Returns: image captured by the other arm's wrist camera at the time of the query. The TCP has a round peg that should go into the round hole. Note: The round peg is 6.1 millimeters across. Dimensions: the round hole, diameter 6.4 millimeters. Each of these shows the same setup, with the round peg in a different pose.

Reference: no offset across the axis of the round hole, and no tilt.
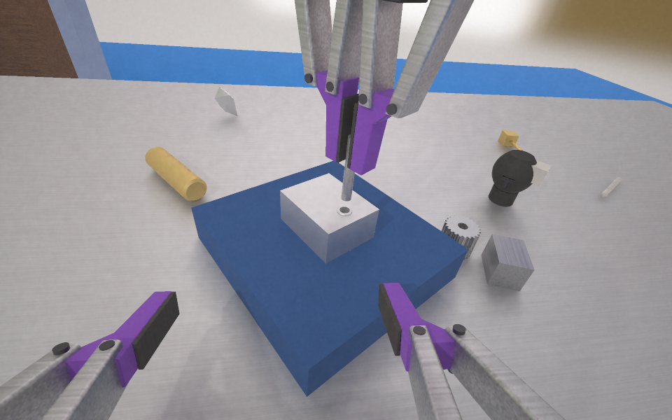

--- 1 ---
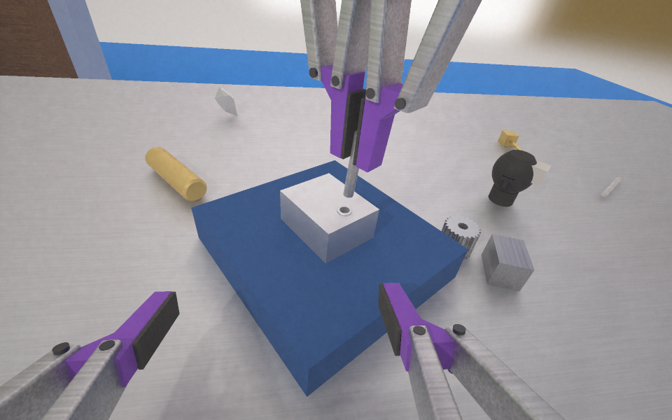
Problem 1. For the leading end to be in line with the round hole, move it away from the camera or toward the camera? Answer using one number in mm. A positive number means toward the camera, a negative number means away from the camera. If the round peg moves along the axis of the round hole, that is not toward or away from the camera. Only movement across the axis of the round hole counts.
-0.8
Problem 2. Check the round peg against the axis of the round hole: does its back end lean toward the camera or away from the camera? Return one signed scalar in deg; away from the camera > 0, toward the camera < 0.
-2
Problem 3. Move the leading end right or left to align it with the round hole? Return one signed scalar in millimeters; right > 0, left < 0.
-1.0
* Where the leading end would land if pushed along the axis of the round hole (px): (346, 210)
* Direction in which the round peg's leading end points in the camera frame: [-0.13, 0.76, 0.64]

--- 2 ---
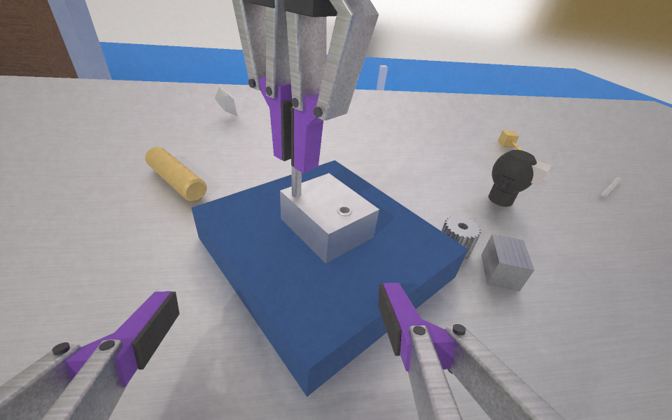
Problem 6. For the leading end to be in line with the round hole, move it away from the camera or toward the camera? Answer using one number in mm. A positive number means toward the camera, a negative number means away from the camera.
11.6
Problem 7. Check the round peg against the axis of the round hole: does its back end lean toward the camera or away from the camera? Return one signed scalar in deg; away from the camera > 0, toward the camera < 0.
0
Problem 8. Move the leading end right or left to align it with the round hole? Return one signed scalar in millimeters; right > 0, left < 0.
30.6
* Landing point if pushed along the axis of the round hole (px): (296, 195)
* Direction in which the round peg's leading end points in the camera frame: [-0.08, 0.79, 0.61]

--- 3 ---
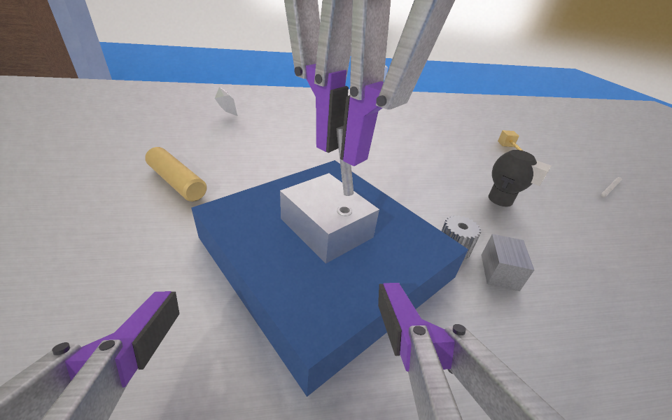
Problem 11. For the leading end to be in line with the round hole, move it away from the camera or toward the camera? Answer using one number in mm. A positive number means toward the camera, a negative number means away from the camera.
2.7
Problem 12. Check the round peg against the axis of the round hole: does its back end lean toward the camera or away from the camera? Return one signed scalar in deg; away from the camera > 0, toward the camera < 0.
10
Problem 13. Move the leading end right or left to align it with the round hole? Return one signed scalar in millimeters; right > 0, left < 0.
-1.2
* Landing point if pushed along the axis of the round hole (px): (346, 207)
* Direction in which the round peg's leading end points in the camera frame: [0.11, 0.89, 0.44]

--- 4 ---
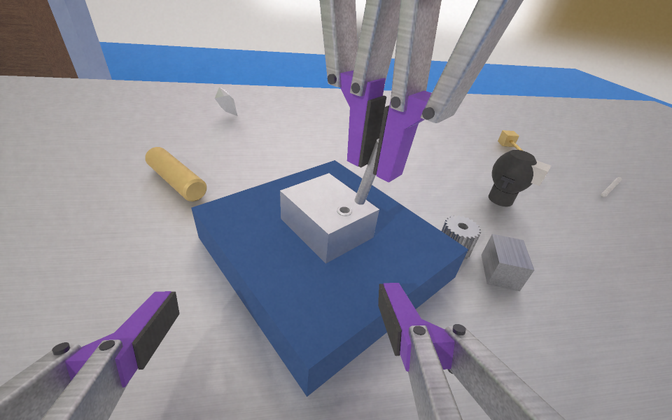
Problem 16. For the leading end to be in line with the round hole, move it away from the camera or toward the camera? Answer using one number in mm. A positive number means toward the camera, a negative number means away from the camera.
-5.9
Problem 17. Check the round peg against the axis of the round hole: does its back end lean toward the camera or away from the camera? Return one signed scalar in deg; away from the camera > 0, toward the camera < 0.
-3
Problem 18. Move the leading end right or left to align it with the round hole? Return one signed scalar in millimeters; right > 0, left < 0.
-7.9
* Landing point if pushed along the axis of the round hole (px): (356, 217)
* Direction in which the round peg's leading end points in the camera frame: [-0.24, 0.72, 0.65]

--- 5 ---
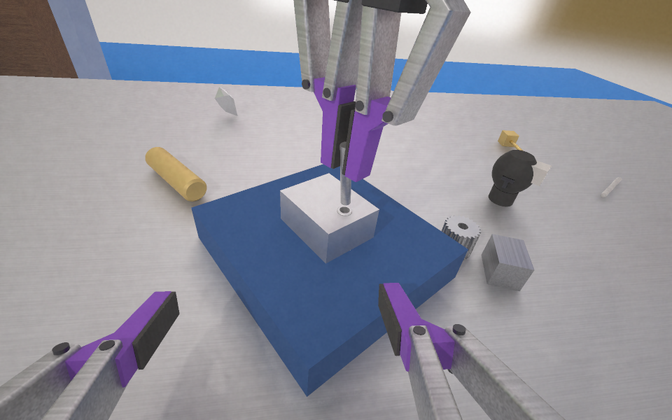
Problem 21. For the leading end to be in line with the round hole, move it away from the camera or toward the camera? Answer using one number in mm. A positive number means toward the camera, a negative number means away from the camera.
0.0
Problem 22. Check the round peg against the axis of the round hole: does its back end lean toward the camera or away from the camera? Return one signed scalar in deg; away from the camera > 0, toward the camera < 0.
-6
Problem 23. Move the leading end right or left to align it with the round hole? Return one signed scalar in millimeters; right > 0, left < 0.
0.0
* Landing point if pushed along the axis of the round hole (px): (344, 210)
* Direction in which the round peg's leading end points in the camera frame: [0.02, 0.73, 0.68]

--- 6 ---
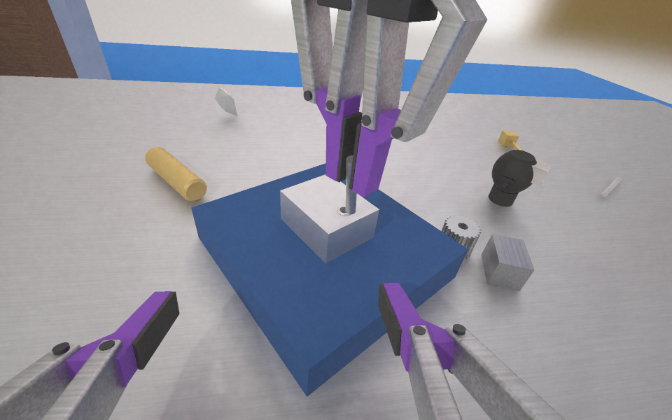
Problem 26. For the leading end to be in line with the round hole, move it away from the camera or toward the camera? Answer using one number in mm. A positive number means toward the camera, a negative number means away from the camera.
-7.0
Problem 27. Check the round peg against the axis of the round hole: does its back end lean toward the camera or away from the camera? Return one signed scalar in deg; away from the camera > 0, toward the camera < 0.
-14
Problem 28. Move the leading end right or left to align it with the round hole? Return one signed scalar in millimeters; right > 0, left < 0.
-3.6
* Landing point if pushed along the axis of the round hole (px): (349, 217)
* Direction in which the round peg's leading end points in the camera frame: [0.01, 0.63, 0.78]

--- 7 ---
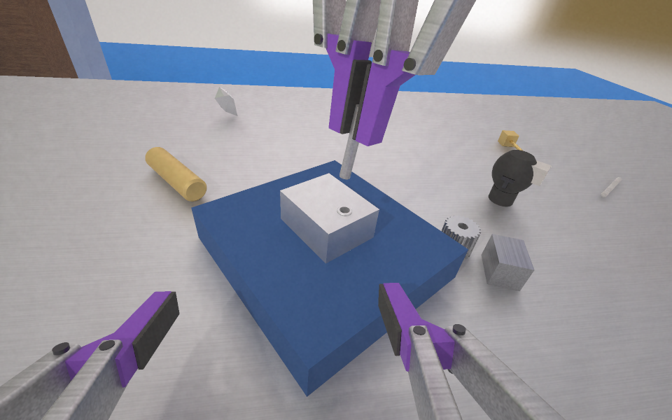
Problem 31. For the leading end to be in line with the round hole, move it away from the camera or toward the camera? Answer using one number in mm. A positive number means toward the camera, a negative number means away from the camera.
-2.9
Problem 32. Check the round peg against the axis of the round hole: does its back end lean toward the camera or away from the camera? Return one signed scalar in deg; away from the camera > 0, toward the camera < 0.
4
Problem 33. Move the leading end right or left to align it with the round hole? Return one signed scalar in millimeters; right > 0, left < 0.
2.3
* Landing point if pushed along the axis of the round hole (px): (340, 212)
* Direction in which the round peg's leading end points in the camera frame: [-0.20, 0.81, 0.56]
